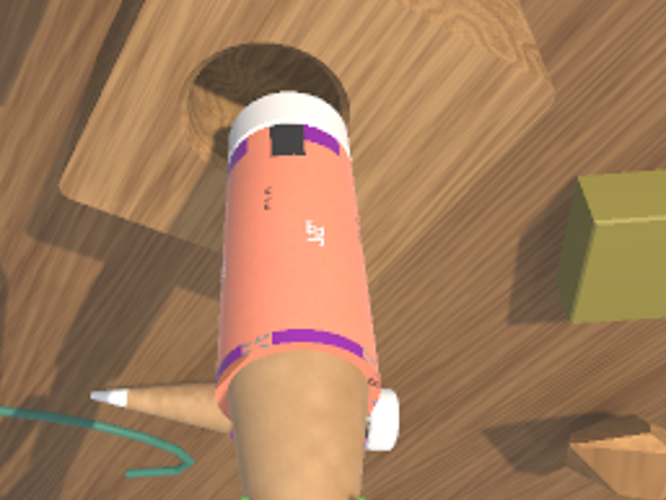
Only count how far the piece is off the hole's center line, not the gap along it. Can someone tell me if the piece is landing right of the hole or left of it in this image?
It's landing right of it.
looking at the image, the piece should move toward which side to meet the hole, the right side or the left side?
the left side
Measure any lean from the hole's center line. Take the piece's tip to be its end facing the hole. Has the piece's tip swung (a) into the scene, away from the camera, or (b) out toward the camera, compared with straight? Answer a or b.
a
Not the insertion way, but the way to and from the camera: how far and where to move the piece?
3.5 mm closer to the camera
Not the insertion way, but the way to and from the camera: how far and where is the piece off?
3.5 mm too far from the camera
